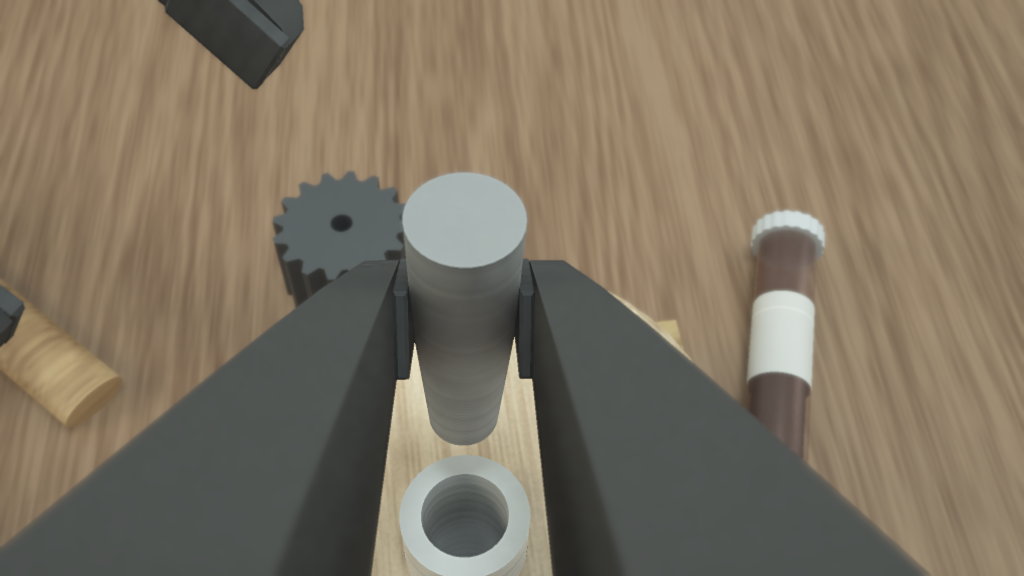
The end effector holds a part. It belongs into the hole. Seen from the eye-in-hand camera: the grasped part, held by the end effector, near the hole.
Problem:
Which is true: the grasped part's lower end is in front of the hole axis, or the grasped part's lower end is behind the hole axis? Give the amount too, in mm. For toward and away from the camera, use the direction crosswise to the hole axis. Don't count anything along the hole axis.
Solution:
behind, 9 mm
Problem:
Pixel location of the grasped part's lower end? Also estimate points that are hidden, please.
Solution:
x=463, y=414
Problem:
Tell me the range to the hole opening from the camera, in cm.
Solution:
16.3 cm
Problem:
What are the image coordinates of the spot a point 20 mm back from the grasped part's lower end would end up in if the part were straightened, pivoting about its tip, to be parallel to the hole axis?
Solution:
x=462, y=344
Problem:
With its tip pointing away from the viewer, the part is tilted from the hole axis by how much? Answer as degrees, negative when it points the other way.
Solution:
-2
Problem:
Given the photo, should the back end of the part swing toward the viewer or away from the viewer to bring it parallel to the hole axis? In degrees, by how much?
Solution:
toward, 2°
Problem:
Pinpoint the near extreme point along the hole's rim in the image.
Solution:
x=466, y=557
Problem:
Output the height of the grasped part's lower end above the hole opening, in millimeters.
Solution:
15 mm
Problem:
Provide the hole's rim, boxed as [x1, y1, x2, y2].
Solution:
[420, 474, 509, 557]
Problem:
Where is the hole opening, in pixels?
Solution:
x=465, y=514
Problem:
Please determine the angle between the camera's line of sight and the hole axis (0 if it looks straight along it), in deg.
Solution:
22°
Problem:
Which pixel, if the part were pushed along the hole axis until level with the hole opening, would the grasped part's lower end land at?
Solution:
x=464, y=459
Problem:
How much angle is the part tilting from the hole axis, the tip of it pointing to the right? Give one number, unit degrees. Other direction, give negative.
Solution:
-1
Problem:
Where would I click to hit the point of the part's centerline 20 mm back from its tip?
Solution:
x=464, y=340
